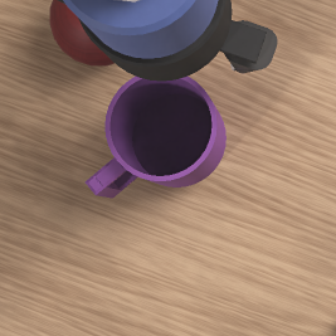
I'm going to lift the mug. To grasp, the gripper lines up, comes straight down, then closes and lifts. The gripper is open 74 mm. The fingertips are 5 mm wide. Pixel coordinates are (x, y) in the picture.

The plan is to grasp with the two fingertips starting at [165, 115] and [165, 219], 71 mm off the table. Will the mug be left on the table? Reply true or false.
false
